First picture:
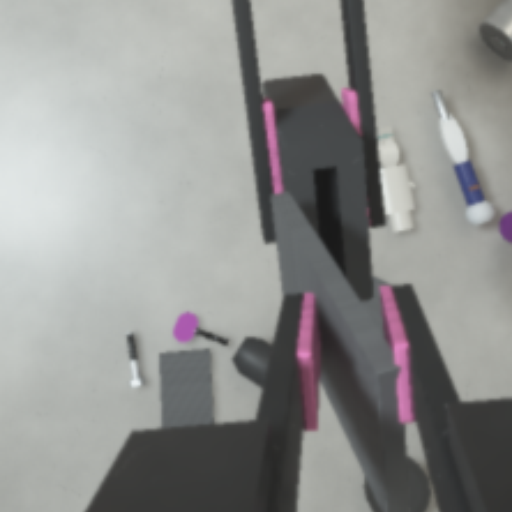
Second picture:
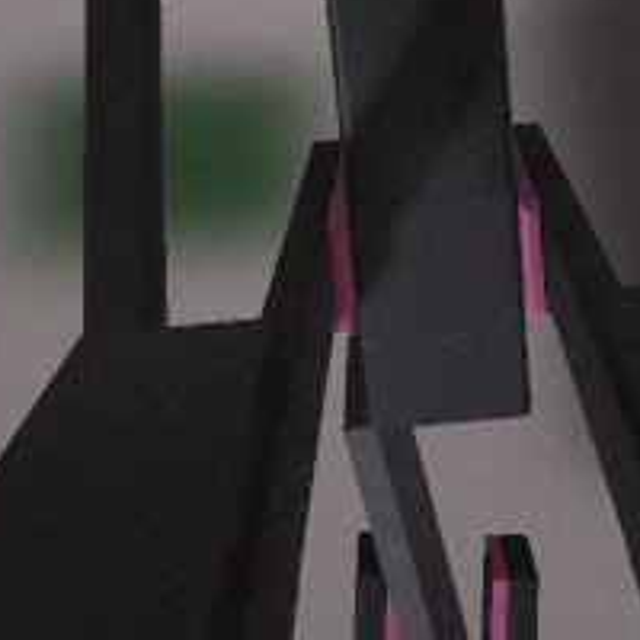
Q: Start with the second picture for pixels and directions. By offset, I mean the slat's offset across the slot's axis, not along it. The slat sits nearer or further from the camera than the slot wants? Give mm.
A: Further, 1.6 mm.
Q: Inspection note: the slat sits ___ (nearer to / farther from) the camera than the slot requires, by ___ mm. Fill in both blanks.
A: Farther from, 1.6 mm
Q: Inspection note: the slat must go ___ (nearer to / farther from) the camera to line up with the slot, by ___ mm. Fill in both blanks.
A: Nearer to, 1.6 mm
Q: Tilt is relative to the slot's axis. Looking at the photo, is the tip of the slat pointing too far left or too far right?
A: It's pointing too far left.
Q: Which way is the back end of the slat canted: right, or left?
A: It's canted right.
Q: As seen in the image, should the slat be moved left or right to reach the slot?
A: Right
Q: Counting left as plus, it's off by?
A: 10.9 mm
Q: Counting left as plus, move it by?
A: -10.9 mm
